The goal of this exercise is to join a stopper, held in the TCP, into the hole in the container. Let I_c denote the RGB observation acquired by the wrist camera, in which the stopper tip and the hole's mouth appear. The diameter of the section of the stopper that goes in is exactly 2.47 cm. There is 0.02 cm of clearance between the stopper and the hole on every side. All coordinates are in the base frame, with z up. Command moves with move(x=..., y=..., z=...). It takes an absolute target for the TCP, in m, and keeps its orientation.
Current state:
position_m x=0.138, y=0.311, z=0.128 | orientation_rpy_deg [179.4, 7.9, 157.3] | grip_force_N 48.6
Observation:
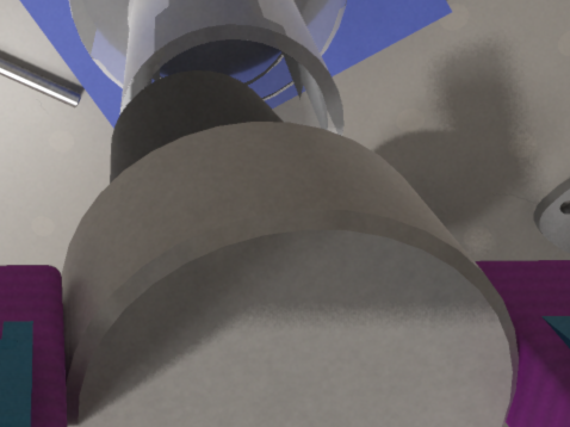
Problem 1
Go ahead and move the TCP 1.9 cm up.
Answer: move(x=0.138, y=0.311, z=0.147)
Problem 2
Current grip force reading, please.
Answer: 48.6 N
